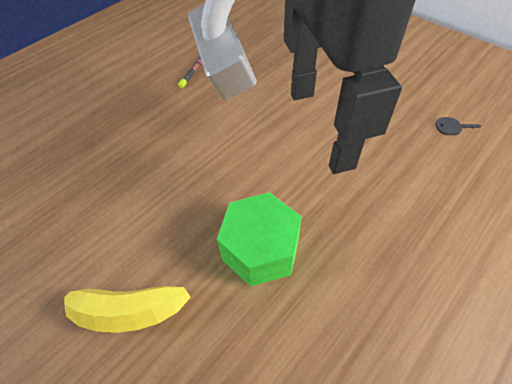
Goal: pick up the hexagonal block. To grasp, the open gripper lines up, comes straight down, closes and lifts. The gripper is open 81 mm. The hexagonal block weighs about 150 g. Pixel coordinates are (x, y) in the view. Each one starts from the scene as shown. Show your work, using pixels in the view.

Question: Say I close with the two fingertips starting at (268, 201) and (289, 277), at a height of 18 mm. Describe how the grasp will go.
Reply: Way in: clear.
The fingers overlap it by 25 mm from their tips.
Width at the pads: 66 mm
Once gripped, the pads press on it head-on.
Weight: about 150 g
Center of mass: (260, 238), 18 mm horizontally from the middle of where it's gripped
The pads can hold that.
Answer: It's held firmly, and lifts cleanly.

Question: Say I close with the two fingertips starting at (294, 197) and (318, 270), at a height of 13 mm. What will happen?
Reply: Way in: clear.
The fingers overlap it by 29 mm from their tips.
They only catch its edge, so the first finger pushes it aside.
Answer: A finger catches its edge, and pushes it aside.

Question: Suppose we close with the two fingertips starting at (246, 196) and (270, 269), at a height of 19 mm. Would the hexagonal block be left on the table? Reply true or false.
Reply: Way in: a finger hits the hexagonal block at (282, 256).
Answer: true

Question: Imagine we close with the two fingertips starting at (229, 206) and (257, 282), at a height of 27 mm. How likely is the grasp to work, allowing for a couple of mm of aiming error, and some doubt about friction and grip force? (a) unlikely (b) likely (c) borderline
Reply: Way in: clear.
The fingers overlap it by 15 mm from their tips.
Width at the pads: 66 mm
Once gripped, the pads press on it head-on.
Weight: about 150 g
Center of mass: (260, 238), 17 mm horizontally from the middle of where it's gripped
The pads can hold that.
Answer: b

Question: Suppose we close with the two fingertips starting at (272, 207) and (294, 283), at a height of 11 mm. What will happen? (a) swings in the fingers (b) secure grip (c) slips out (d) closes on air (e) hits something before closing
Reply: Way in: clear.
The fingers overlap it by 32 mm from their tips.
Width at the pads: 66 mm
Once gripped, the pads press on it head-on.
Weight: about 150 g
Center of mass: (260, 238), 21 mm horizontally from the middle of where it's gripped
The pads can hold that.
Answer: b
